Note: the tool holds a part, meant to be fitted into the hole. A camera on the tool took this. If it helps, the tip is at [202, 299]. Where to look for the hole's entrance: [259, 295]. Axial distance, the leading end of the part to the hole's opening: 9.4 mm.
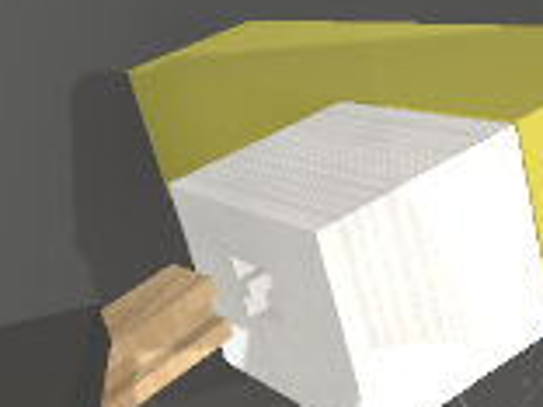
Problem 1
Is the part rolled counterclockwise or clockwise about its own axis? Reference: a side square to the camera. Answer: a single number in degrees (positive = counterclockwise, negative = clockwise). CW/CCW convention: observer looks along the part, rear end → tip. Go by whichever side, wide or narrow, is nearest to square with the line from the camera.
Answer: -30.6

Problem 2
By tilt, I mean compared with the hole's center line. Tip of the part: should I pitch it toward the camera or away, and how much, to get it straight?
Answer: Toward, 5.5°

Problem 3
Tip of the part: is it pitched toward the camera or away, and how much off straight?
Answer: Away, 5.5°

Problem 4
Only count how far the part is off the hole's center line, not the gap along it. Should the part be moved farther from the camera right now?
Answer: Yes

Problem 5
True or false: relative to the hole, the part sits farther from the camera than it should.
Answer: False

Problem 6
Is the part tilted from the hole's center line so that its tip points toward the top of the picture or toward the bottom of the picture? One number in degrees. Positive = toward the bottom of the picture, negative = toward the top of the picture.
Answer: -5.4

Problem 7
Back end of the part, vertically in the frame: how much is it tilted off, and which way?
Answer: 5.4°, down

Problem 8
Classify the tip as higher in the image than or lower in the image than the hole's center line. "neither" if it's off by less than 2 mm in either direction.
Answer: Higher

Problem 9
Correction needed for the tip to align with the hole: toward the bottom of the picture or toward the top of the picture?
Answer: Down
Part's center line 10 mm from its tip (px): [148, 336]
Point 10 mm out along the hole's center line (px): [204, 326]
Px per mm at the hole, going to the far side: 2.6
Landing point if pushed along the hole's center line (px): [255, 270]
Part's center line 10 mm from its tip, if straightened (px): [143, 331]
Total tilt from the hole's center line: 7.7 deg
